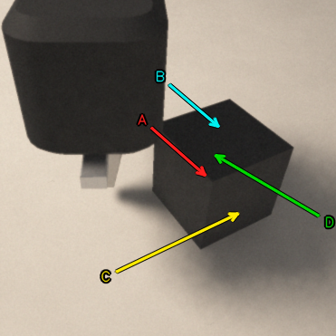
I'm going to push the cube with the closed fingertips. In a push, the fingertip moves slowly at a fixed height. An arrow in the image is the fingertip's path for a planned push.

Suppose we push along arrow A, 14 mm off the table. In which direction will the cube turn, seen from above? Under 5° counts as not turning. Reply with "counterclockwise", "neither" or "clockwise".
neither
